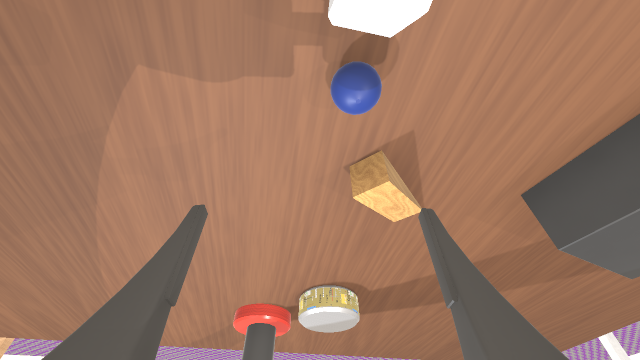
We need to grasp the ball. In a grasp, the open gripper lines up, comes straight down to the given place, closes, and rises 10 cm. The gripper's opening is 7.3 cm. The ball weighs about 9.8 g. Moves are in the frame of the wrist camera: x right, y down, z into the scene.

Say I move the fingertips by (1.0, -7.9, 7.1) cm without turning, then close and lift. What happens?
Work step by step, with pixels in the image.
Open fingertips: (272, 62) and (395, 65)
Their height above the table: 1.4 cm
Way in: clear.
The fingers overlap it by 1.2 cm from their tips.
They only catch its edge, so the first finger pushes it aside.
Answer: A finger catches its edge, and pushes it aside.
